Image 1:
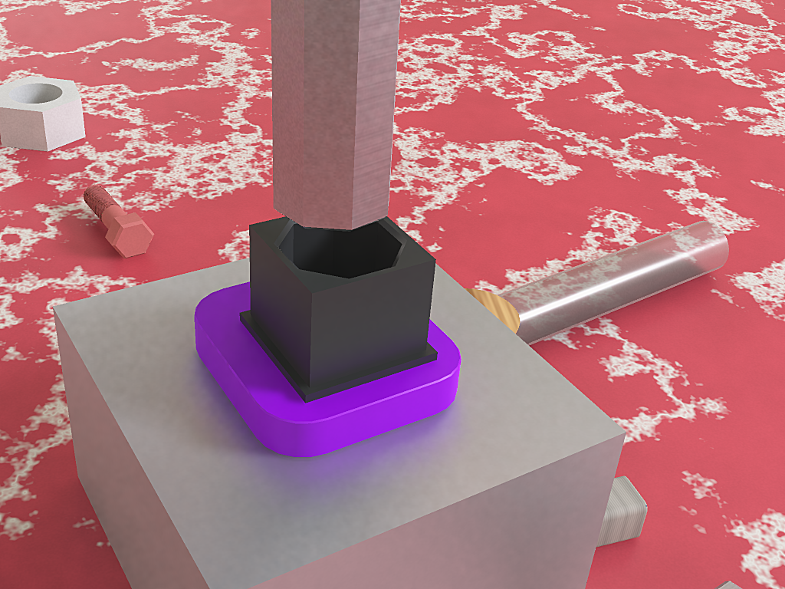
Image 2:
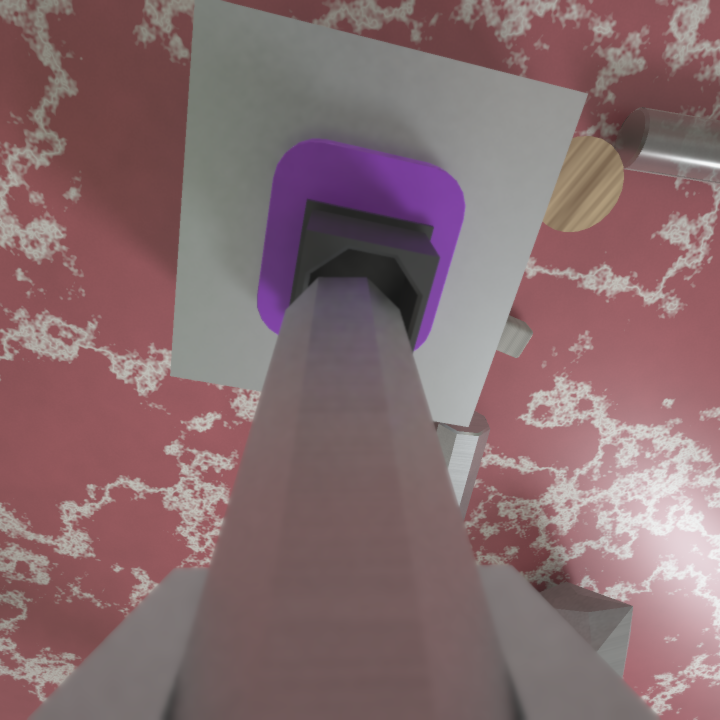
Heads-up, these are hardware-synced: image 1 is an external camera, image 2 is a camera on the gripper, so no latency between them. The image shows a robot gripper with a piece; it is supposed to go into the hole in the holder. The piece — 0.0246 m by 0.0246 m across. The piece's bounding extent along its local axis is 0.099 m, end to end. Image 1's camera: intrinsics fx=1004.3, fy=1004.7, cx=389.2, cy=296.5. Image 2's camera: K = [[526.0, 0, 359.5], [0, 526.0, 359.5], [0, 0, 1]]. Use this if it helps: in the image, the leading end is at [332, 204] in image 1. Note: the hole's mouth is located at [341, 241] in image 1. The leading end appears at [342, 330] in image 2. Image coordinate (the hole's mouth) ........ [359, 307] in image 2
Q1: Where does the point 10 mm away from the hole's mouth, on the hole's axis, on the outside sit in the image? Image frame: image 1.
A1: [342, 203]
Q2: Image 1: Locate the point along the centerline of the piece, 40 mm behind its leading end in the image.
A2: [336, 25]
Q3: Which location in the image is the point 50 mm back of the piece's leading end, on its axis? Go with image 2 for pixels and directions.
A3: [343, 463]
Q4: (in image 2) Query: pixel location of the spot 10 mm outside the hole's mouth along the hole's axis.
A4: [361, 322]
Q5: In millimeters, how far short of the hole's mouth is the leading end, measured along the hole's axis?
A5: 12 mm
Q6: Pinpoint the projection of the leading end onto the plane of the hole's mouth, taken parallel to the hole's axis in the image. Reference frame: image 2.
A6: [343, 311]
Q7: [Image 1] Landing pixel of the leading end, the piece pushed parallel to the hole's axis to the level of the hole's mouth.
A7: [330, 249]
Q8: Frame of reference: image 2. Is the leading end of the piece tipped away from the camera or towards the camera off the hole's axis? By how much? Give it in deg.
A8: Away, 1 deg
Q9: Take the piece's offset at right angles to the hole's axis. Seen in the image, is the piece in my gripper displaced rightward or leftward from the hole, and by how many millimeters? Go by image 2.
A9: Leftward, 4 mm
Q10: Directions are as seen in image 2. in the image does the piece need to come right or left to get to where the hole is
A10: right
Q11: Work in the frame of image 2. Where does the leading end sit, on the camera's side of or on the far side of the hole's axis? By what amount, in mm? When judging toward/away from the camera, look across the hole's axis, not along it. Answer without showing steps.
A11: Far side, 1 mm
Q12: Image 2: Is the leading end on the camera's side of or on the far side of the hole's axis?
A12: Far side
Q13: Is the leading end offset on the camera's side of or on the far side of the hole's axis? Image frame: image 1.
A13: Camera's side
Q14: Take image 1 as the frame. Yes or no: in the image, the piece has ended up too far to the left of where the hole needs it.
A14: Yes
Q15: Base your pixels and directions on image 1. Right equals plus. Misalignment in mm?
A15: -2 mm
